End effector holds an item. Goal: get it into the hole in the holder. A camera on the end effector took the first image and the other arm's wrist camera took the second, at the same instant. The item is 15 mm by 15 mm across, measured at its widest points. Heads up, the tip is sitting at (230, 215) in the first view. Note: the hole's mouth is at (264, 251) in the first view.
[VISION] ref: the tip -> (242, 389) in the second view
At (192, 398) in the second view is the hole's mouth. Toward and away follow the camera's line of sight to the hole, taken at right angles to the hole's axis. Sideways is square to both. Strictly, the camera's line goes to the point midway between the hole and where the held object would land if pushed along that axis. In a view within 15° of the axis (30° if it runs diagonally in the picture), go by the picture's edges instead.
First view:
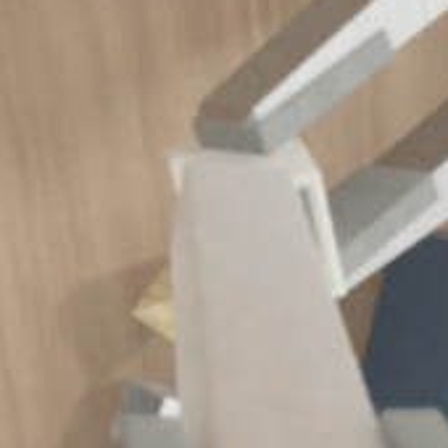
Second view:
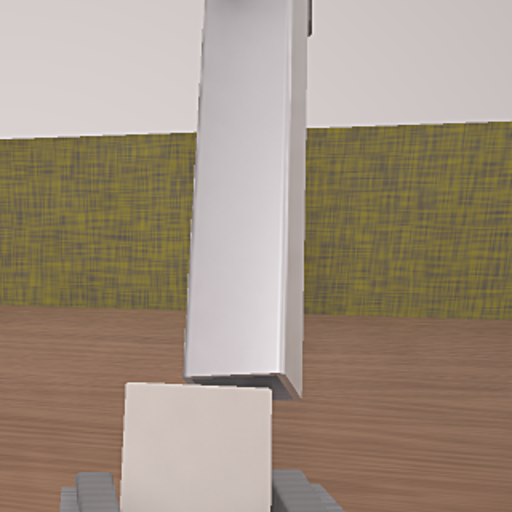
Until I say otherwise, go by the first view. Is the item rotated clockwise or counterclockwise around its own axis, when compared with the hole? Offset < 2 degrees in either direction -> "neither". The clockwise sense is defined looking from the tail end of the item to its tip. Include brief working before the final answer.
Across its tip, its midline runs from (176, 209) to (284, 221)
Matched to the hole, that would run from (177, 228) to (284, 202)
So it's rolled about 21° clockwise
=> Clockwise
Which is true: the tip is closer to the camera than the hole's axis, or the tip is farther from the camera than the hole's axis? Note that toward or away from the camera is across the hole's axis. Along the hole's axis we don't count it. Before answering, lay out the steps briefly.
The first view: tip at (230, 215), hole at (264, 251)
The second view: tip at (242, 389), hole at (192, 398)
Let g be the gap along the axis, d the offset away from the first view's camera, and s the offset to the right in the first view
s ≈ -2.6 mm
In the first view it looks -6.4 mm out along the axis: 0.4 g + 0.92 d + 0.02 s = -6.4
In the second view it looks 1.7 mm out along the axis: 0.98 g + 0.04 d + 0.2 s = 1.7
Solving: g = 2.6 mm, d = -8.0 mm
=> Closer
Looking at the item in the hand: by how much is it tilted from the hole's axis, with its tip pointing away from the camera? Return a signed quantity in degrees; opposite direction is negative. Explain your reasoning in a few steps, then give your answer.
If it were straight, the item would be seen about 22° from end-on
It's seen about 20° from end-on
Its tail end leans 22 - 20 = 2° closer to the camera, so its tip points farther from the camera
=> 2
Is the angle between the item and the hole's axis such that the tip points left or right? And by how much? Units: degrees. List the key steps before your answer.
Tip at (230, 215)
50 mm back along its center line: (259, 378)
If it were straight, that would be at (291, 383)
The difference has a component of 28.0 px left
At about 9.81 px/mm, that's 28.0 / 9.81 = 2.9 mm
Its tail end leans asin(2.9 / 50) = 3° that way, so its tip points right
=> Right, 3 degrees
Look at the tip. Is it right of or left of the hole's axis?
Left
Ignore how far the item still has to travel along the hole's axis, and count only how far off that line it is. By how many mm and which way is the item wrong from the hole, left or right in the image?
2.6 mm left
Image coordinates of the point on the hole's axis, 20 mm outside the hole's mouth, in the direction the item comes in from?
(288, 309)
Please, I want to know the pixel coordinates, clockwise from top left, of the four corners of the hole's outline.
(199, 216), (307, 188), (328, 286), (223, 312)
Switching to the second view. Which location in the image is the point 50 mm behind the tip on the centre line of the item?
(253, 108)
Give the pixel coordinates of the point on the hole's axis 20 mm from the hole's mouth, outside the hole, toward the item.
(196, 273)
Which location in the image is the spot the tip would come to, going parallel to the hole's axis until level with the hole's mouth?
(242, 406)
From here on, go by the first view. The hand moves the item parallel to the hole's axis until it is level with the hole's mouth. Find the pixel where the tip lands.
(227, 209)
